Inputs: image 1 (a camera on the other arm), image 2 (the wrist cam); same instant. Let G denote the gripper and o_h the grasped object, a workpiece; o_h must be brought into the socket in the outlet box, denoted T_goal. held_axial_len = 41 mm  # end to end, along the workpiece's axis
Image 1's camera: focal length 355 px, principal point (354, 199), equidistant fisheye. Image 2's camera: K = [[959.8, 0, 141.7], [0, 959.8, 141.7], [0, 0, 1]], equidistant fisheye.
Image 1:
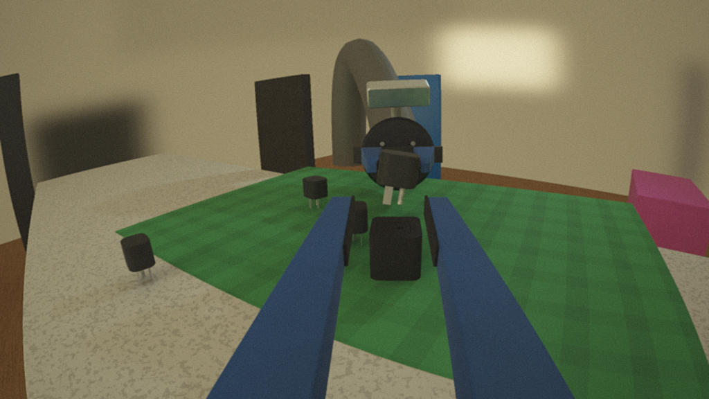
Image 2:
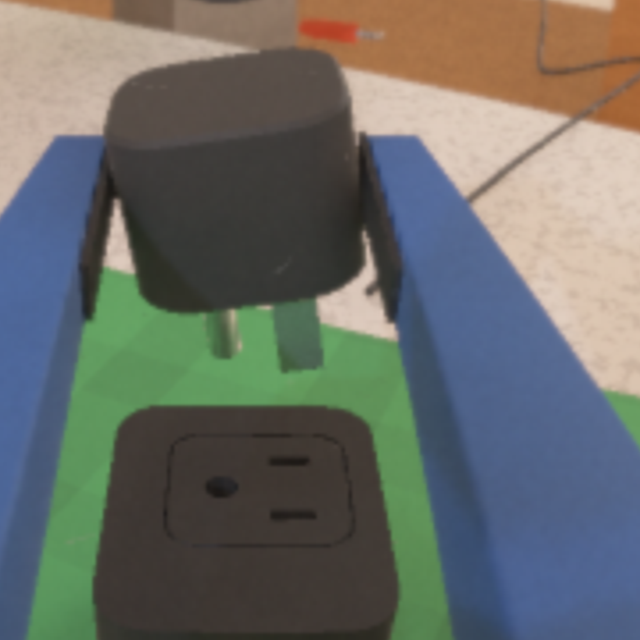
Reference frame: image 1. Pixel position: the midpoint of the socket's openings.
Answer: (393, 228)

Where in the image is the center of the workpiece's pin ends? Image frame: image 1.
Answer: (393, 203)

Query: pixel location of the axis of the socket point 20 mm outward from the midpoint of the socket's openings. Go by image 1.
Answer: (393, 205)

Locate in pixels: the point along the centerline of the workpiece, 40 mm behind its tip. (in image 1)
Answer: (400, 154)

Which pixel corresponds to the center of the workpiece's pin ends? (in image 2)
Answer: (265, 346)

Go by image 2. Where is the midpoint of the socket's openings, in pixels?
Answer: (258, 487)

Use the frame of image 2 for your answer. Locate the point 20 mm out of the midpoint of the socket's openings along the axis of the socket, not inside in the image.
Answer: (264, 387)

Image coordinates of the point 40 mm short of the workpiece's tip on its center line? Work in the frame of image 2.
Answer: (226, 98)

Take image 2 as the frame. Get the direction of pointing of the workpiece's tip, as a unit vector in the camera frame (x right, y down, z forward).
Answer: [0.19, 0.90, 0.40]

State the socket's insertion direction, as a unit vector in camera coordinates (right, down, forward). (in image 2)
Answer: [0.03, 0.92, 0.38]

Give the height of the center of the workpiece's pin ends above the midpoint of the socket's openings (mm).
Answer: 23.5 mm

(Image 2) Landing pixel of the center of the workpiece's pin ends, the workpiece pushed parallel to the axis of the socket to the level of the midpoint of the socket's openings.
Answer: (259, 464)

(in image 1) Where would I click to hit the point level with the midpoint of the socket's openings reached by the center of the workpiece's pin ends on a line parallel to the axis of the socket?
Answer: (393, 230)

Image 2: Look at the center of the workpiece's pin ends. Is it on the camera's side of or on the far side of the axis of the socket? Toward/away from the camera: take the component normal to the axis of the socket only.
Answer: Far side

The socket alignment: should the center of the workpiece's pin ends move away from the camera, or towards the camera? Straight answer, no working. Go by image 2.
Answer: Towards

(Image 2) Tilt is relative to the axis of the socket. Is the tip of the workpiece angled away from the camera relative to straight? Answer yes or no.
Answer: yes

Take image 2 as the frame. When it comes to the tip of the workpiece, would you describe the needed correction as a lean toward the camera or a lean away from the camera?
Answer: Toward

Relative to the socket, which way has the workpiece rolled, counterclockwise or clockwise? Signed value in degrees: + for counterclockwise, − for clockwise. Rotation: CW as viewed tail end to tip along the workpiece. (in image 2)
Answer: 0.0

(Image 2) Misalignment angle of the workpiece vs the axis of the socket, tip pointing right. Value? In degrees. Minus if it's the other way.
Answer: 8.8

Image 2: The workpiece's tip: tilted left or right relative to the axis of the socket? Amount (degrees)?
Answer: Right, 8.8°
